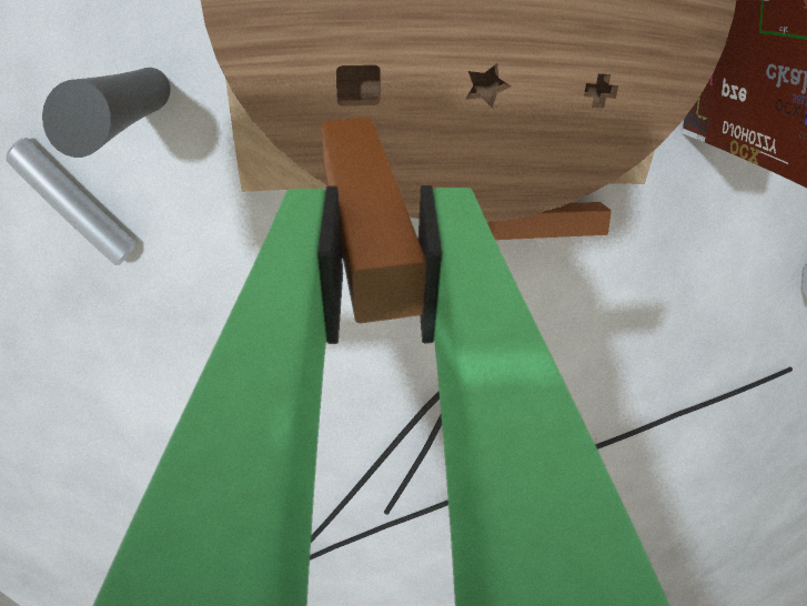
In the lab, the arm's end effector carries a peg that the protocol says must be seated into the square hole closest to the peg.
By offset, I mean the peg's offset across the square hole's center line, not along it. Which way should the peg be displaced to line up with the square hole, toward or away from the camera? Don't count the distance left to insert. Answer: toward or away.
away
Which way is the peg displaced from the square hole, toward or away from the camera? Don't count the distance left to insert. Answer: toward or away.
toward
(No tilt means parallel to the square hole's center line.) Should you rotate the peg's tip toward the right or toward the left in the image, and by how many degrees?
Toward the right, 6°
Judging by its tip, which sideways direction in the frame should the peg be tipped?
Right
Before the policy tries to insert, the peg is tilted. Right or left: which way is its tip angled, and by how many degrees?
Left, 6 degrees
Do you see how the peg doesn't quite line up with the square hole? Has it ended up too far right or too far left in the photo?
It's ended up too far left.
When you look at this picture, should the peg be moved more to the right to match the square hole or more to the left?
right
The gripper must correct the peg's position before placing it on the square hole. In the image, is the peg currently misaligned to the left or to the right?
To the left
